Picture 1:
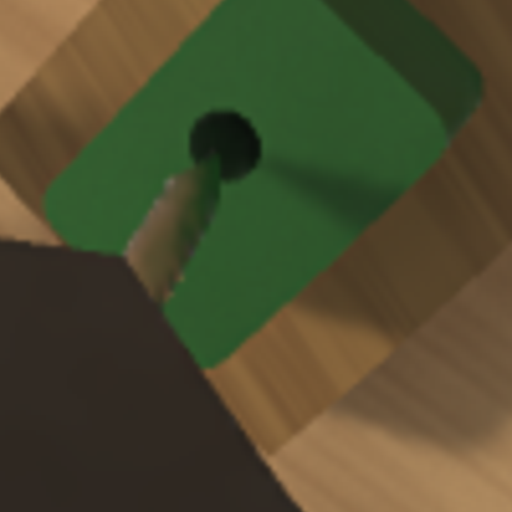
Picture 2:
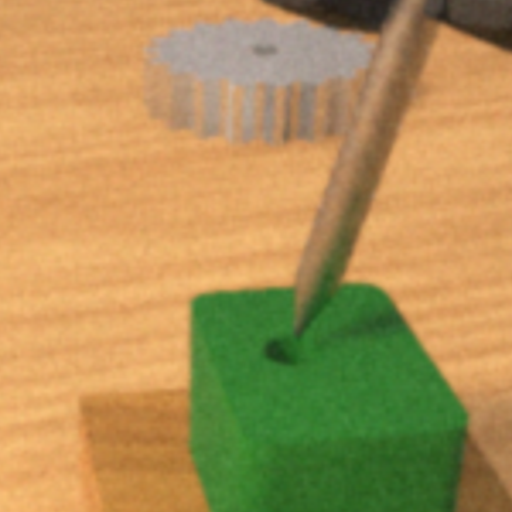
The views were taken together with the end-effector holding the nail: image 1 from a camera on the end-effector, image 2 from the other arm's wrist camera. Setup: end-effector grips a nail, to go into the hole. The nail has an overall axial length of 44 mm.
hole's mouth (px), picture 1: [224, 146]
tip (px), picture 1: [216, 155]
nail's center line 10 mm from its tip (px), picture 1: [176, 224]
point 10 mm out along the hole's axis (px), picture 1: [179, 180]
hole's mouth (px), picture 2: [294, 350]
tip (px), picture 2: [297, 335]
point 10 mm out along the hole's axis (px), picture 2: [299, 253]
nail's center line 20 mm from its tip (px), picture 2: [366, 148]
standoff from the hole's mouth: 1.7 mm
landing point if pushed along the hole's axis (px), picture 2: [296, 351]
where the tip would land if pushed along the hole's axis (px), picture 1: [224, 149]

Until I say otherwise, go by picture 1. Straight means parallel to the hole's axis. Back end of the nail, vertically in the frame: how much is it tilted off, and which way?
16°, down

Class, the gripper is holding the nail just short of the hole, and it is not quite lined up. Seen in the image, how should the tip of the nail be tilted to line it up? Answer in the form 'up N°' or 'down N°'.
down 16°

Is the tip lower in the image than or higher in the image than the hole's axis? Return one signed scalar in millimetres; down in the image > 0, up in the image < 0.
+0.3
